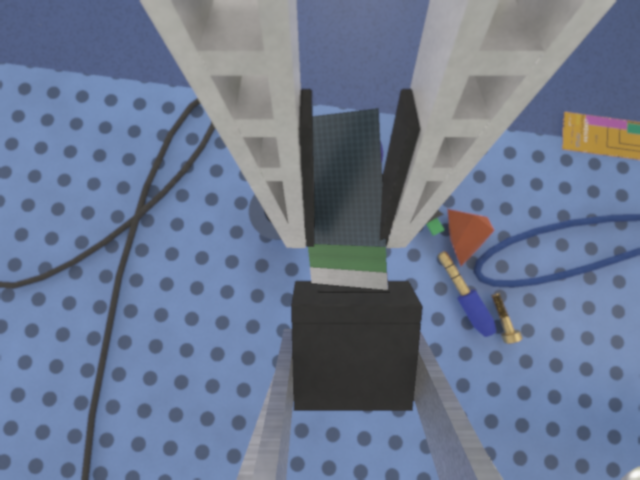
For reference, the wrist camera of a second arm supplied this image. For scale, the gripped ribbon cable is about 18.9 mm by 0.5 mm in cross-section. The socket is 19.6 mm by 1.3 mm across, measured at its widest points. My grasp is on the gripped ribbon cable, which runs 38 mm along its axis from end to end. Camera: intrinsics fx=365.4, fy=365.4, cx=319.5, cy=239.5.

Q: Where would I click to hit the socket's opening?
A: [354, 291]
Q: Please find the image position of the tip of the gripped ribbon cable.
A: [348, 285]
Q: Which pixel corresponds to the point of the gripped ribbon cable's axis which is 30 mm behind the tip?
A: [337, 155]
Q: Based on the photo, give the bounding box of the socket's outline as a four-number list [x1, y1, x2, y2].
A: [318, 290, 390, 292]
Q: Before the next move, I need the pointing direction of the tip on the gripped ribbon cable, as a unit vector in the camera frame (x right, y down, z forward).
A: [0.10, 0.95, 0.29]
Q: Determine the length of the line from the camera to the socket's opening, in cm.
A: 10.1 cm
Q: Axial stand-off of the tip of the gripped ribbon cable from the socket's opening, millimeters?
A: 7 mm
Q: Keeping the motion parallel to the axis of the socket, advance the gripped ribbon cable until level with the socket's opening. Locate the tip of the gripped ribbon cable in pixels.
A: [347, 313]
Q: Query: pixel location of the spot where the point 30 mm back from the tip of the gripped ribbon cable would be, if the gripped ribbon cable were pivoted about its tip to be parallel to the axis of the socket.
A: [351, 154]
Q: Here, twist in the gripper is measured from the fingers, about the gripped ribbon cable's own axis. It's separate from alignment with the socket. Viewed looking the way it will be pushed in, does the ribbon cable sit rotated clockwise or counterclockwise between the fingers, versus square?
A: clockwise
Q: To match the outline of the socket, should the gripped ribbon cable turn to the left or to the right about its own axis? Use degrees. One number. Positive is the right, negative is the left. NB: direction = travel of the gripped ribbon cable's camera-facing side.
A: 24
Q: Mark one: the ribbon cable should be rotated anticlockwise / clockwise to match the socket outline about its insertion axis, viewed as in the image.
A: anticlockwise
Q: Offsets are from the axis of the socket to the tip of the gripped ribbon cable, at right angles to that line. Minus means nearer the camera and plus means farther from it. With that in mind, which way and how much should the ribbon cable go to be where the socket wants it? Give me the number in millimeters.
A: +12 mm
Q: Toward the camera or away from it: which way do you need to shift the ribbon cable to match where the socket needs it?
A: Away
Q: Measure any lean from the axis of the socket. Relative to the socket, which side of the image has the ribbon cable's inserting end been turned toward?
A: Right
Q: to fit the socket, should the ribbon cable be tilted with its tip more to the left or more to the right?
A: left
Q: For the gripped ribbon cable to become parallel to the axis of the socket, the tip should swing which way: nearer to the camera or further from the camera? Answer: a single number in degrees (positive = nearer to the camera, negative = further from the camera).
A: -1
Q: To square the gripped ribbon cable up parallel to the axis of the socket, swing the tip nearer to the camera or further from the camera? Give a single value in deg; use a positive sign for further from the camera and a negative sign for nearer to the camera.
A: 1
